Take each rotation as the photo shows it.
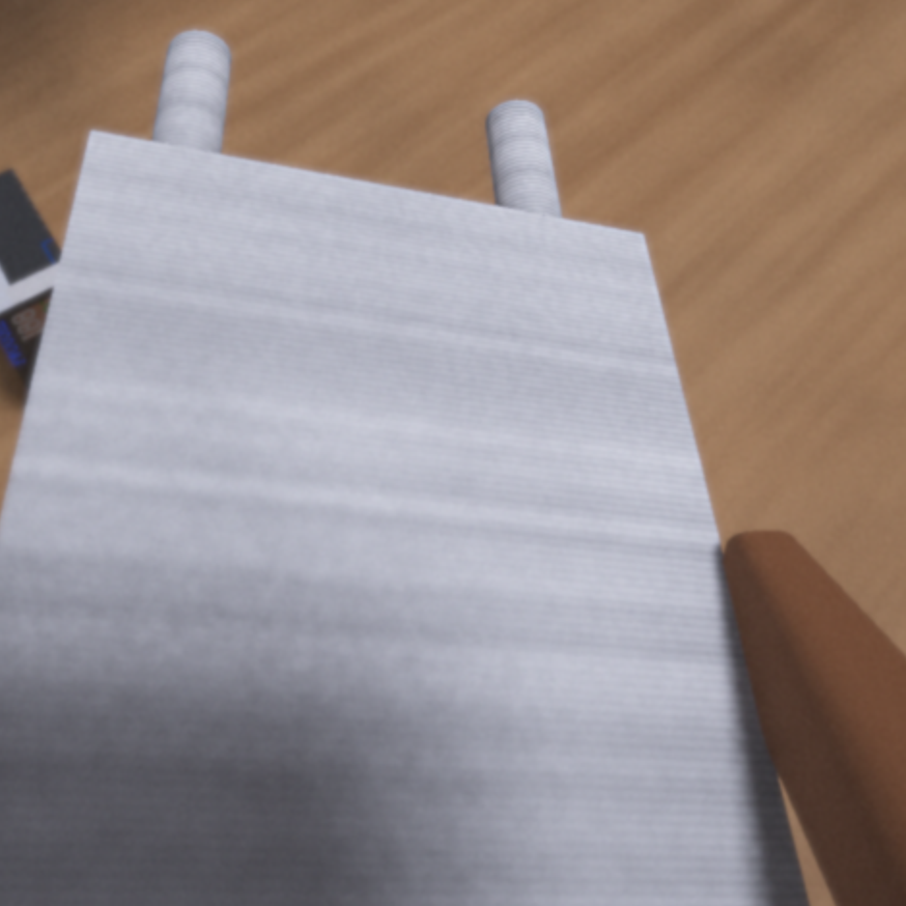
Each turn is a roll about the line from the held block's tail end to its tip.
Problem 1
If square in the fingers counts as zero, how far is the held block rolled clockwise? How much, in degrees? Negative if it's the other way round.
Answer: 17

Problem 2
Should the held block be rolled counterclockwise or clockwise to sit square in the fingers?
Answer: counterclockwise

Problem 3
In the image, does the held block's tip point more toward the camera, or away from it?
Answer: away
